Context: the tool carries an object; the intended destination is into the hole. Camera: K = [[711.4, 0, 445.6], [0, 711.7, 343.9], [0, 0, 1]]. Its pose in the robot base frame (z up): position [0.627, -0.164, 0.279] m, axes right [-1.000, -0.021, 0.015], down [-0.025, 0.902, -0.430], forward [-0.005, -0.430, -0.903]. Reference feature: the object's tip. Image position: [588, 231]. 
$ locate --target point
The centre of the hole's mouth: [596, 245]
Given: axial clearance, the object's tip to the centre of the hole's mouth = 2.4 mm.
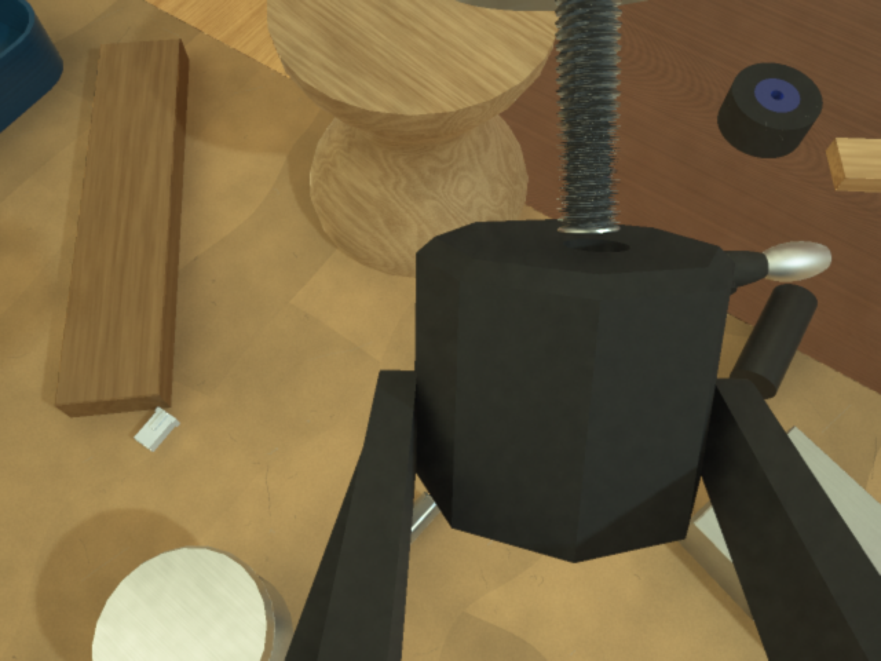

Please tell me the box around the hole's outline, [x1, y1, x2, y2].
[562, 239, 630, 252]

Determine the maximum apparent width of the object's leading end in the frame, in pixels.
63

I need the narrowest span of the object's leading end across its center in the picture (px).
5

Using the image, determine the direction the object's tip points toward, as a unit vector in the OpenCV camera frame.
[0.05, 0.97, 0.22]

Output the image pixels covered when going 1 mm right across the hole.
9.9

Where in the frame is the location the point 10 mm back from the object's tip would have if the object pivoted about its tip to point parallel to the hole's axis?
[598, 120]

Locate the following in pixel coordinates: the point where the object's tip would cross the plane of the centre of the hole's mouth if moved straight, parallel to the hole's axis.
[586, 256]

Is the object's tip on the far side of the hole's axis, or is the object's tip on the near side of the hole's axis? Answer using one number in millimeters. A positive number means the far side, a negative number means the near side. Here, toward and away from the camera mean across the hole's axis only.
-6

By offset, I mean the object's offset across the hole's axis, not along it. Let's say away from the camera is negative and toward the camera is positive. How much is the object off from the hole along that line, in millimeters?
+6 mm

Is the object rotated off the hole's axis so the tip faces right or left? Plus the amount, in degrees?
5 degrees right

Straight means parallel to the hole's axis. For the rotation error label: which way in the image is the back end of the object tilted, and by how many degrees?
Left, 5°

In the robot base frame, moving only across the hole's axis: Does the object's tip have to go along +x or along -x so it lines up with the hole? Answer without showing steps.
-x

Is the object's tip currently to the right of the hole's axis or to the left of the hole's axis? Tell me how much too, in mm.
1 mm left

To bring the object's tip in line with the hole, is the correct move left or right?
Right

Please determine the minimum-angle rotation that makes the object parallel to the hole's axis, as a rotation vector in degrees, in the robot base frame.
[-6, -3, -3]

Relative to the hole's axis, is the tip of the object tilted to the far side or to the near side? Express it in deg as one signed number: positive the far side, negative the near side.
-5

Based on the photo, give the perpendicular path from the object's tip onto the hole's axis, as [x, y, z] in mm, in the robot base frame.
[-2.1, -4.0, -4.0]

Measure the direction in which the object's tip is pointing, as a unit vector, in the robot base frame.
[-0.07, 0.78, -0.62]
